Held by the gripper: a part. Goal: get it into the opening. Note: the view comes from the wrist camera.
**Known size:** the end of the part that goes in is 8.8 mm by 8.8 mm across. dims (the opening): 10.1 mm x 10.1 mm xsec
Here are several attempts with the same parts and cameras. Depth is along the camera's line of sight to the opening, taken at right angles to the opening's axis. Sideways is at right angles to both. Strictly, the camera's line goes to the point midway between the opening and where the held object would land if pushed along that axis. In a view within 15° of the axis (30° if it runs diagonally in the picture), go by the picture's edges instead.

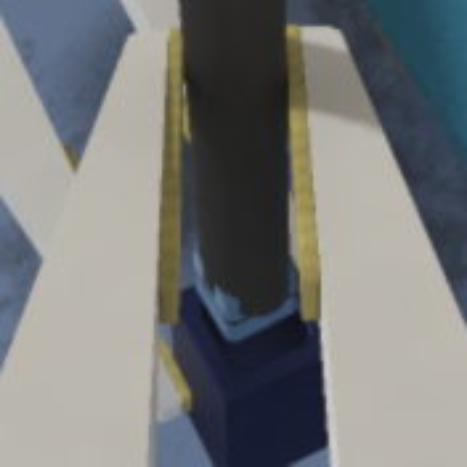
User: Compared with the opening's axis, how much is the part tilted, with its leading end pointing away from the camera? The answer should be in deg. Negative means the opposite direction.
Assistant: 0
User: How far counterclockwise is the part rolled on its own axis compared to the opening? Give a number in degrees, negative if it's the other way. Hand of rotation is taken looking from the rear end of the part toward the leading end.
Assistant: 3

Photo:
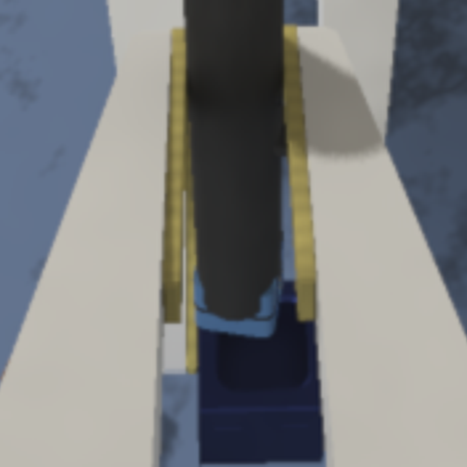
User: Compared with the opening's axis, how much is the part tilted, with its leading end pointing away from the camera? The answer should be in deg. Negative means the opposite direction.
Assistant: -12
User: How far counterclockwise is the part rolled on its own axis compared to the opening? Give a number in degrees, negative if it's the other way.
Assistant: -11

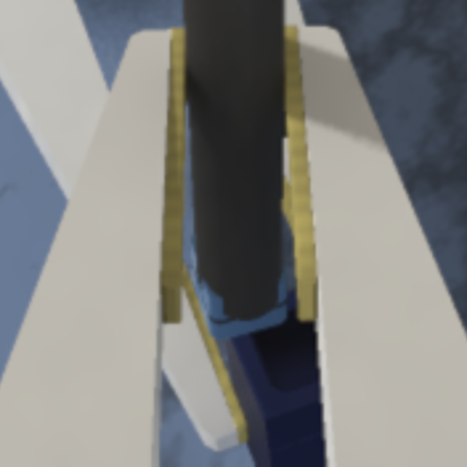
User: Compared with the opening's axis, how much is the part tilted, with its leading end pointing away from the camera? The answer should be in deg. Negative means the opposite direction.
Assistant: 6
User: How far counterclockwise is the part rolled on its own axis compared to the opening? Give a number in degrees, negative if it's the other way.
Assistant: -3

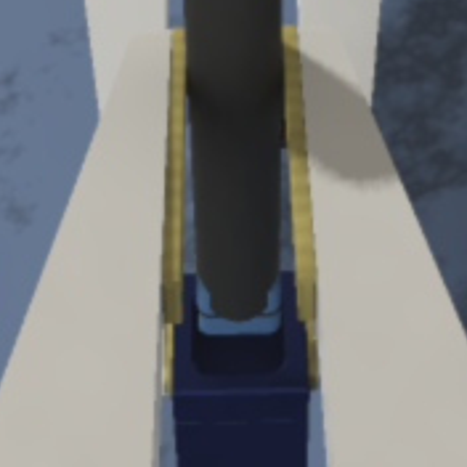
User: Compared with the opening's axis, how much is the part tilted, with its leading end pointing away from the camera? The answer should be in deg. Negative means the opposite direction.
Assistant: 0
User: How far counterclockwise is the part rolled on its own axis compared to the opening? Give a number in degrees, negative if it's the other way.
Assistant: 0

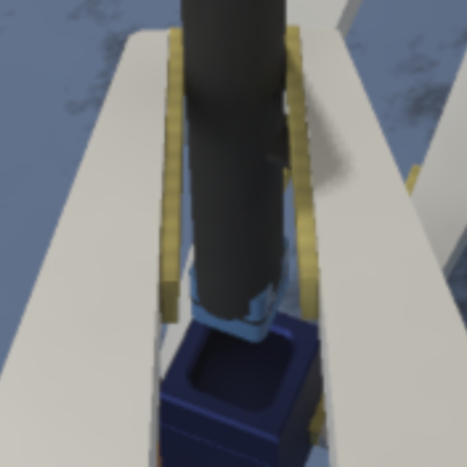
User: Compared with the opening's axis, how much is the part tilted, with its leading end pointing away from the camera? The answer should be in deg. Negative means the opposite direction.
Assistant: 0
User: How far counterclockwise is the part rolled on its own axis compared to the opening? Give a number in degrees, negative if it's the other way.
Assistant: 0

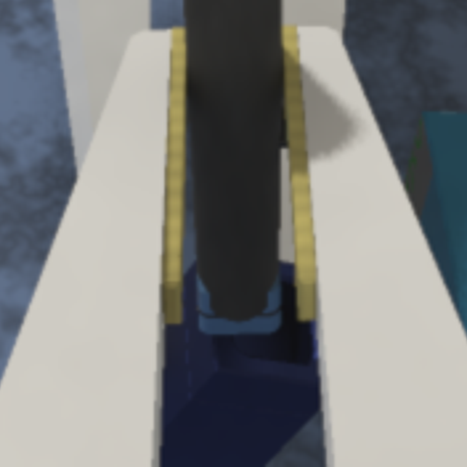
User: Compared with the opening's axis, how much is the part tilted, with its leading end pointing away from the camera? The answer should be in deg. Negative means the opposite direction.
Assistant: 17
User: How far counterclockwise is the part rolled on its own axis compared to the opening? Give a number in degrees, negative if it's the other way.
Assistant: -4

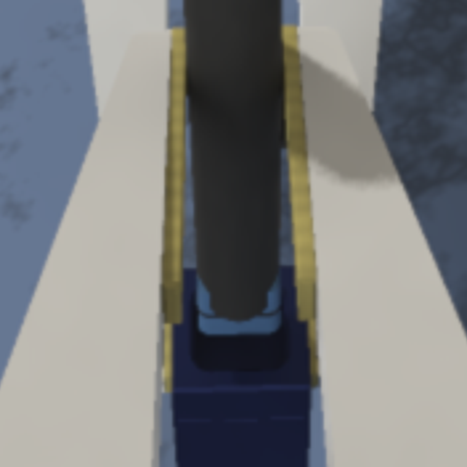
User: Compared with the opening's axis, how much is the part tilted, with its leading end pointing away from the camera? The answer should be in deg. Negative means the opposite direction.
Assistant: 0
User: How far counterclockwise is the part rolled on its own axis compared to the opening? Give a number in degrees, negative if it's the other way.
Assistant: 0

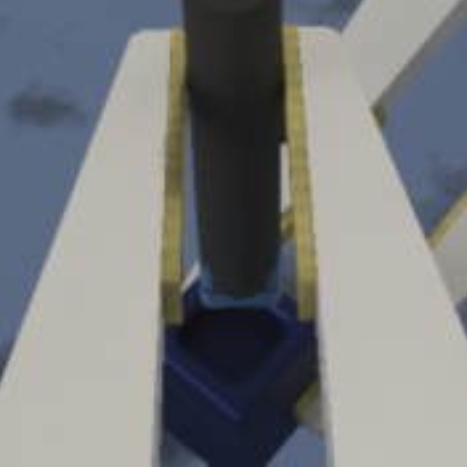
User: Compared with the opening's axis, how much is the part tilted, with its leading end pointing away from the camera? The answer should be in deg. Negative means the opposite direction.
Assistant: 0
